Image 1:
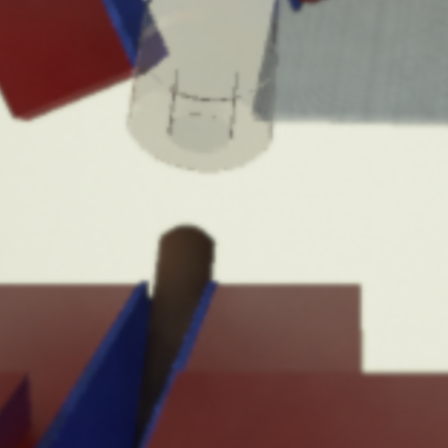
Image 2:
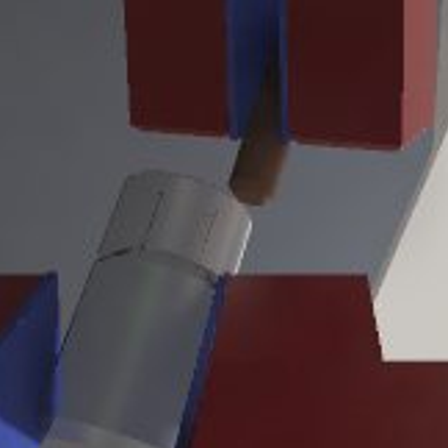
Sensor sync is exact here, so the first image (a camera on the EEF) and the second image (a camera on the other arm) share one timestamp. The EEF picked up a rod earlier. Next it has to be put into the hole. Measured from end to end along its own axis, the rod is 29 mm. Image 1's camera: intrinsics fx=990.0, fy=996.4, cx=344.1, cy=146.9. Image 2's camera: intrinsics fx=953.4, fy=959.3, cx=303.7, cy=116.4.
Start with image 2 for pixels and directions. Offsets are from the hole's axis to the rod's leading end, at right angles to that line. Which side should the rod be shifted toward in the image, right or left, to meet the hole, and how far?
Left, 5.6 mm
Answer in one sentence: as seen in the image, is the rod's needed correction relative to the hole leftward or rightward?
Its needed correction is leftward.
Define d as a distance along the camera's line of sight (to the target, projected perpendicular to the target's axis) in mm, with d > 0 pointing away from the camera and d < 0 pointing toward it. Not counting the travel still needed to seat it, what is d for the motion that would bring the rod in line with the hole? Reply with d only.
-6.7
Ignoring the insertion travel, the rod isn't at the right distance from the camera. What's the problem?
It's too far from the camera.
